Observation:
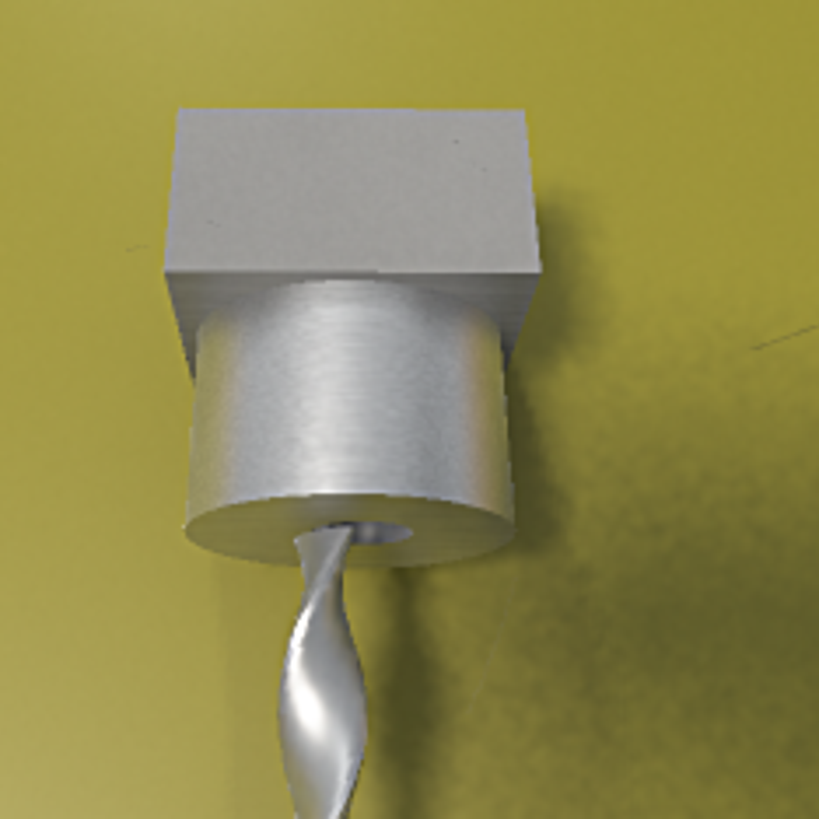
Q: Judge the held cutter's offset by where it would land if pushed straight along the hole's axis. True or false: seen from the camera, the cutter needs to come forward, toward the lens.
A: False

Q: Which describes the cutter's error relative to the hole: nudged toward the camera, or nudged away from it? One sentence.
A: It's nudged toward the camera.

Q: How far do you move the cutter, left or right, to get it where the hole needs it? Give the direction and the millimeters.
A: 4.0 mm right

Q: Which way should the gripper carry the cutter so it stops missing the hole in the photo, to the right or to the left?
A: It should carry it to the right.
